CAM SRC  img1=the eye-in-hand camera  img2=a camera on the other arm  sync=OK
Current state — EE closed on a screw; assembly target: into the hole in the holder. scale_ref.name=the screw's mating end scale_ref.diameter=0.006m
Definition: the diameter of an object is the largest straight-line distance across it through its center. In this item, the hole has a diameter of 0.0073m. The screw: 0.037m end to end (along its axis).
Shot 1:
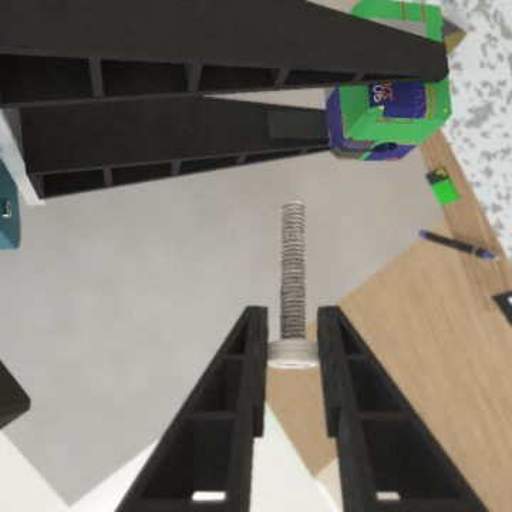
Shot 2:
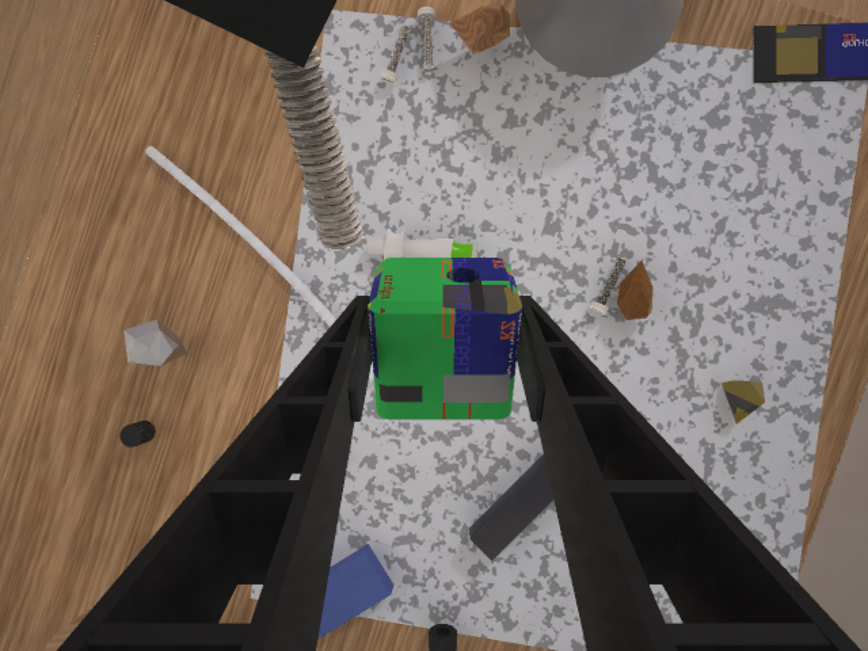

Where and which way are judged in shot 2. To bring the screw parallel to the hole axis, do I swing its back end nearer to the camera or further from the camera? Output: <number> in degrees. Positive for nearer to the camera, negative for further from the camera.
-7

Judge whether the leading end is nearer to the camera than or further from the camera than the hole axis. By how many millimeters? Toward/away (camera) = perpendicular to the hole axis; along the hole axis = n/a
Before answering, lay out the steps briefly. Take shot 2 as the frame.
Shot 2: leading end at (343, 239), hole at (463, 275)
Shot 1: leading end at (292, 206), hole at (385, 147)
Let g be the gap along the axis, d the offset away from shot 2's camera, and s the offset to the right in shot 2
s ≈ -20.0 mm
In shot 2 it looks 4.4 mm out along the axis: 0.9 g + 0.44 d + 0.04 s = 4.4
In shot 1 it looks -22.3 mm across the axis (right is positive): 0.9 d - 0.44 s = -22.3
Solving: g = 22.7 mm, d = -34.6 mm
So: 34.6 mm nearer

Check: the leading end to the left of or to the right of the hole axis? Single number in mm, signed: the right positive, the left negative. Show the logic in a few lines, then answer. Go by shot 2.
Leading end at (343, 239), hole at (463, 275)
Gap along the axis ≈ 22.8 mm
Pushed straight in, it lands at (356, 373)
Its miss has a component of 106.3 px to the left
Scale that way ≈ 5.32 px/mm
Offset = 106.3 / 5.32 = 20.0 mm
So: -20.0

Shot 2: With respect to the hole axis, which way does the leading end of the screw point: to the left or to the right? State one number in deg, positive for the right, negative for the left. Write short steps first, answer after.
Leading end at (343, 239)
20 mm back along its center line: (301, 85)
If it were straight, that would be at (327, 79)
The difference has a component of 23.8 px to the left
At about 8.77 px/mm, that's 23.8 / 8.77 = 2.7 mm
Its back end leans asin(2.7 / 20) = 8° that way, so its leading end points to the right
So: 8

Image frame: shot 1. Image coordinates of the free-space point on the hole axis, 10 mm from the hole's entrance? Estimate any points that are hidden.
(388, 182)

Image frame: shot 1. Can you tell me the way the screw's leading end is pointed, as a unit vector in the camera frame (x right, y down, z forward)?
[0.00, -0.98, 0.21]

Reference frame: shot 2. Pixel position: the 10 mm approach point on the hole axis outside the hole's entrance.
(464, 231)

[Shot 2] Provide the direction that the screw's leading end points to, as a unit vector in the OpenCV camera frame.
[0.13, 0.77, 0.63]

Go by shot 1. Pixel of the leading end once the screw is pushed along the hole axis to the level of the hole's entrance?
(283, 111)

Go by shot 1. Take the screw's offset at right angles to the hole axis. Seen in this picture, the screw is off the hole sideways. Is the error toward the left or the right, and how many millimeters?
Toward the left, 24.8 mm

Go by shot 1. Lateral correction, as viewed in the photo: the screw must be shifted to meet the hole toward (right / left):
Right

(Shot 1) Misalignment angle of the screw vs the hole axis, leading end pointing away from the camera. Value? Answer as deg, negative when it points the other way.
10
